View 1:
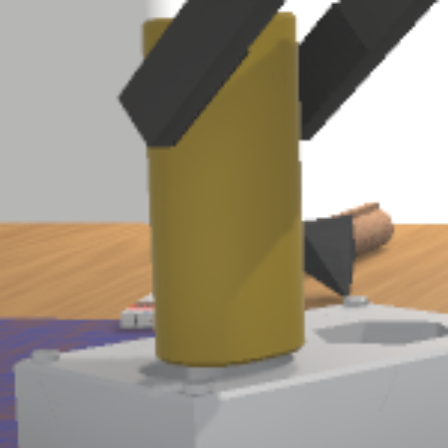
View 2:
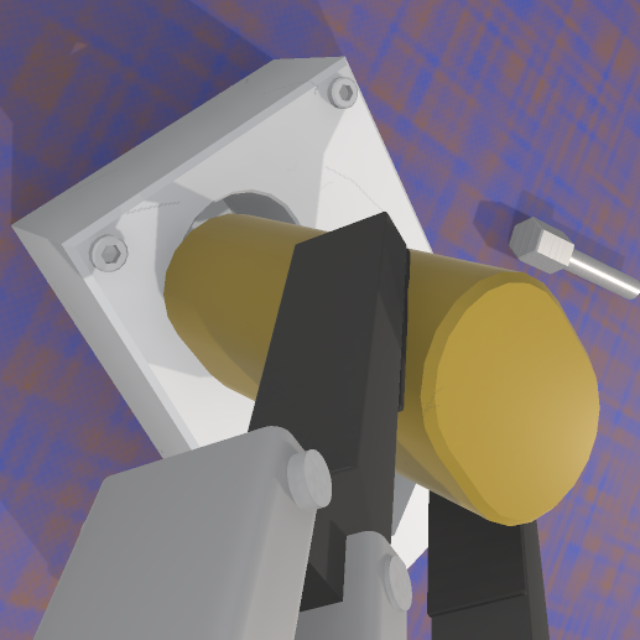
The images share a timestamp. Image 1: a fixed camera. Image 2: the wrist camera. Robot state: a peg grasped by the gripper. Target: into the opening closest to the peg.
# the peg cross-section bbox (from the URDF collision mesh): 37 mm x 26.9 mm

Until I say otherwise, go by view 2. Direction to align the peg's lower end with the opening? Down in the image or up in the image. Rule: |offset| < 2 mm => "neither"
Up
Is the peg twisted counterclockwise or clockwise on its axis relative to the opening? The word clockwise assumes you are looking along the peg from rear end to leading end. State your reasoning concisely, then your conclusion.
Across its leading end, its midline runs from (196, 348) to (285, 259)
Matched to the opening, that would run from (191, 342) to (289, 265)
So it's rolled about 8° counterclockwise
Answer: Counterclockwise
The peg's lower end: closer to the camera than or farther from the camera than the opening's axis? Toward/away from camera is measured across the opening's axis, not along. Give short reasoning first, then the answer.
View 2: leading end at (242, 302), opening at (256, 283)
View 1: leading end at (230, 353), opening at (215, 363)
Let g be the gap along the axis, d the offset away from view 2's camera, and s the offset downward in view 2
s ≈ 4.4 mm
In view 2 it looks -1.5 mm out along the axis: 0.53 g + 0.85 d - 0.02 s = -1.5
In view 1 it looks 2.2 mm out along the axis: 0.98 g + 0.18 d - 0.04 s = 2.2
Solving: g = 3.1 mm, d = -3.6 mm
Answer: Closer
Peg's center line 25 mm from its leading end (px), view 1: (227, 242)
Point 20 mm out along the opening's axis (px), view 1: (212, 276)
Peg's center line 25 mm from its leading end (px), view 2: (314, 328)
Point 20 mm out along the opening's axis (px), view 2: (313, 300)
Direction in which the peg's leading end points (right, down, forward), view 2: [-0.62, -0.09, 0.78]
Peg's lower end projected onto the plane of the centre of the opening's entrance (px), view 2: (234, 299)
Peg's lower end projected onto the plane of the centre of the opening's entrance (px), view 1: (231, 366)
